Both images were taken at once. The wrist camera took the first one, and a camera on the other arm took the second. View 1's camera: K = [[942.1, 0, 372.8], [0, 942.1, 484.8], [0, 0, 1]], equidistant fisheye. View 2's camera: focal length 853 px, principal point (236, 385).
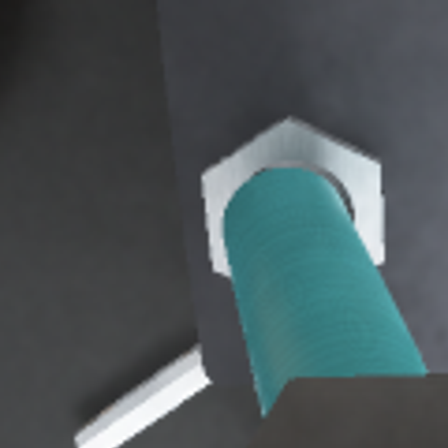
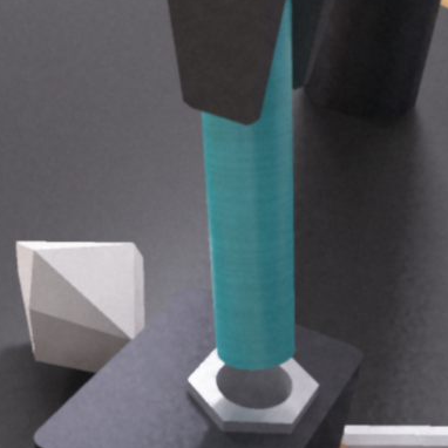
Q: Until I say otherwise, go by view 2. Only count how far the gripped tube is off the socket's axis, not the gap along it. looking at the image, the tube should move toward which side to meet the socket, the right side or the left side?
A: the right side
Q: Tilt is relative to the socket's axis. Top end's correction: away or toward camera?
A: toward
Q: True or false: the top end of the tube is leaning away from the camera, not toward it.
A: True
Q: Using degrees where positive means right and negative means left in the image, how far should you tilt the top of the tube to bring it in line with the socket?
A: 9°
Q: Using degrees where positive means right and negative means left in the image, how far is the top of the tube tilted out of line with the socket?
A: -9°
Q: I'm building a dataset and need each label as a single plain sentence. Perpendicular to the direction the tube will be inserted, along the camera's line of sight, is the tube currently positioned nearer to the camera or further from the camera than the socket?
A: It is positioned nearer to the camera.
